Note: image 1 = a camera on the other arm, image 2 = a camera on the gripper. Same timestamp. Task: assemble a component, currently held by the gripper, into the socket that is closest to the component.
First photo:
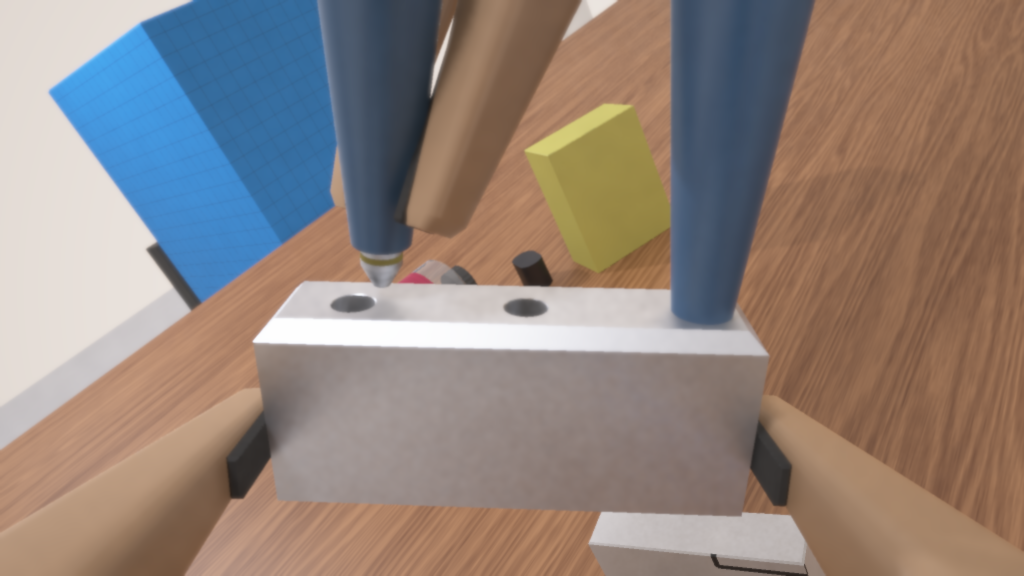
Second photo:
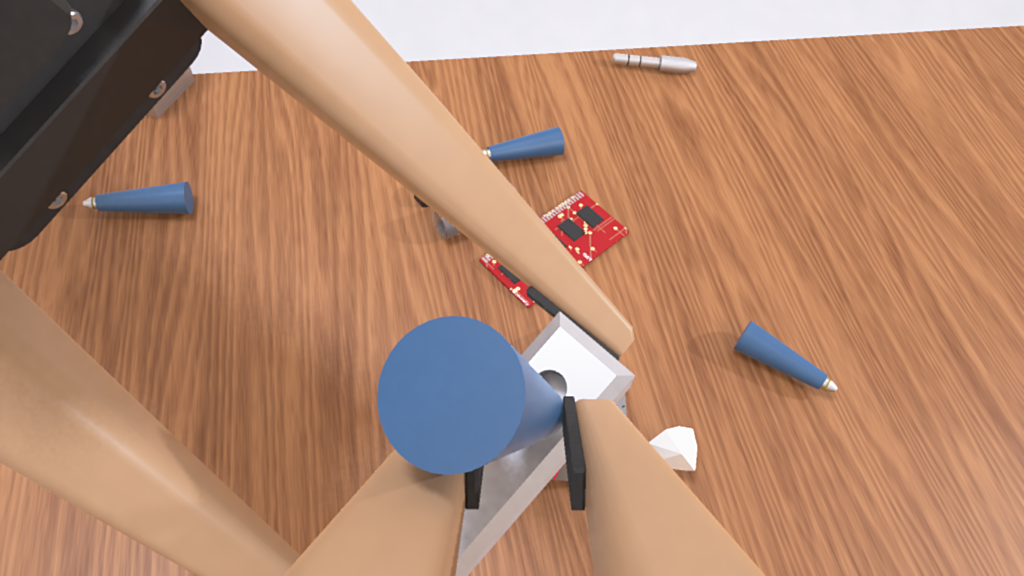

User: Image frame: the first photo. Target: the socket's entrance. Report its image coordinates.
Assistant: [353, 303]
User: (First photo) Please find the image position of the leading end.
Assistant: [381, 283]
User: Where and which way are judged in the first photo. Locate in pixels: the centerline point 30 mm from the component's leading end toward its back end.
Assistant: [380, 62]
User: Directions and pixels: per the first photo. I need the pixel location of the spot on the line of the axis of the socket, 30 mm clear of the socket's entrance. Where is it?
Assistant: [332, 73]
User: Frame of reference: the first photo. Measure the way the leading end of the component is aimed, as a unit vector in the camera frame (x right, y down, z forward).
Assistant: [-0.09, 0.87, 0.49]
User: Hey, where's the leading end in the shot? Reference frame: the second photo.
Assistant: [549, 414]
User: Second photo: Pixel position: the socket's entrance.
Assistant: [549, 387]
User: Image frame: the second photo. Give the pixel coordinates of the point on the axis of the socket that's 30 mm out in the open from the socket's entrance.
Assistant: [530, 369]
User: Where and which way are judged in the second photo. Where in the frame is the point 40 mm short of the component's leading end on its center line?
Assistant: [473, 398]
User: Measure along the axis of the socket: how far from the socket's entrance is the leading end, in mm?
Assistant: 1.6 mm
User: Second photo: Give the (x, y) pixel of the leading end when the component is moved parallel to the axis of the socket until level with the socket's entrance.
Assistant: [550, 414]
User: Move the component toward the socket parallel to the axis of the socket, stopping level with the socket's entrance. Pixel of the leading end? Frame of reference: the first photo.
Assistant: [382, 294]
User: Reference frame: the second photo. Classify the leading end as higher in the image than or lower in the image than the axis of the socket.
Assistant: lower
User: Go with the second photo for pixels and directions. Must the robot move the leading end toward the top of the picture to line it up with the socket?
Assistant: yes
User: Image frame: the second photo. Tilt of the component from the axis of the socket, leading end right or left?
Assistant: right
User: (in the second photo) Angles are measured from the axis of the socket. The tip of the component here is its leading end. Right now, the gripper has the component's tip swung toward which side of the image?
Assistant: Right
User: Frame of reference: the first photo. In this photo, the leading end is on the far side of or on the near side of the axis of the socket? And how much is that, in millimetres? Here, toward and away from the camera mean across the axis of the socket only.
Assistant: far side, 2.1 mm
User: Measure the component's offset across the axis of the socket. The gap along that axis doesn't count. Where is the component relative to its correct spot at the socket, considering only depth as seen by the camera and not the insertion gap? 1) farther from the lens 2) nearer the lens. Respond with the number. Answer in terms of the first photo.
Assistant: 1
